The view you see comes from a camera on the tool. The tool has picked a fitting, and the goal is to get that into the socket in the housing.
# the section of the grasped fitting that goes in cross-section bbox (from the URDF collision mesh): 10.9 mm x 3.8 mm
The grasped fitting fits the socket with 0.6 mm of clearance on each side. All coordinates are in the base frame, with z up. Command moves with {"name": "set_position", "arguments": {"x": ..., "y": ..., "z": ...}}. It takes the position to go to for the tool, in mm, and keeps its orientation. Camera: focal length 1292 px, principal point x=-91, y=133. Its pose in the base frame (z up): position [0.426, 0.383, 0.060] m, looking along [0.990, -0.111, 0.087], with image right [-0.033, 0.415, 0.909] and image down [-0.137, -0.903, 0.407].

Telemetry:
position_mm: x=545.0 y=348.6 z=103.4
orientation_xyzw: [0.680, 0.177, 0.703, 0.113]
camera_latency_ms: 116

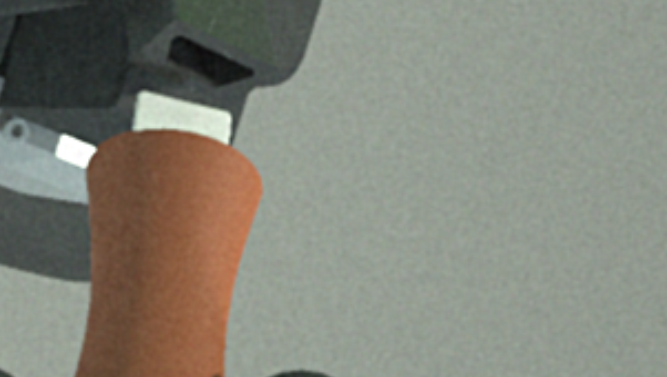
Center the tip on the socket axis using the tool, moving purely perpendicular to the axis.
{"name": "set_position", "arguments": {"x": 542.2, "y": 352.2, "z": 104.5}}
